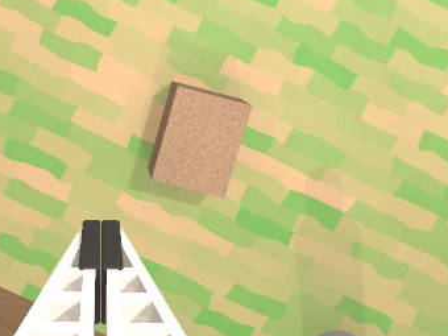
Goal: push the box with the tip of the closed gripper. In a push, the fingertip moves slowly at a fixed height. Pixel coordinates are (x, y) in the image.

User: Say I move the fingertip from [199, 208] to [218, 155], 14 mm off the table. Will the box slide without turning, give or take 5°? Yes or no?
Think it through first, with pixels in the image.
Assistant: In the image, it goes mostly up.
The center of mass is at [197, 138].
The push's line passes right of the center of mass.
Pushing up, right of the center of mass, turns it counterclockwise.
Answer: No
